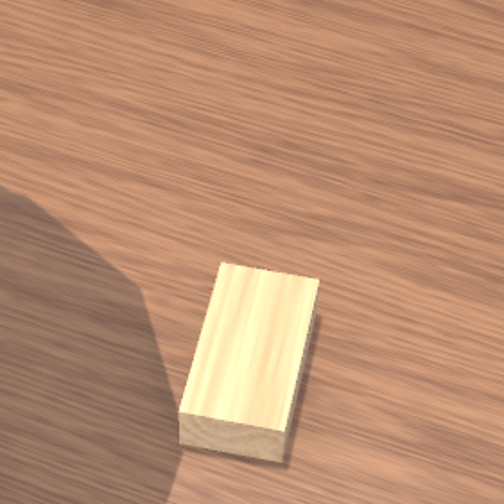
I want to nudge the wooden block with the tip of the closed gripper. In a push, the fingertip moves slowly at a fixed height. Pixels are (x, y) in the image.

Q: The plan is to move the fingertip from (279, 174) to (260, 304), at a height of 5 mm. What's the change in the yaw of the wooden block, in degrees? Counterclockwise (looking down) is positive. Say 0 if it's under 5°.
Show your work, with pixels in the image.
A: In the image, it goes mostly down.
The center of mass is at (250, 360). Projected to the push's height, it's at (250, 365).
The push's line passes through the center of mass.
Pushing down, through the center of mass, slides it with almost no turn.
Answer: 0
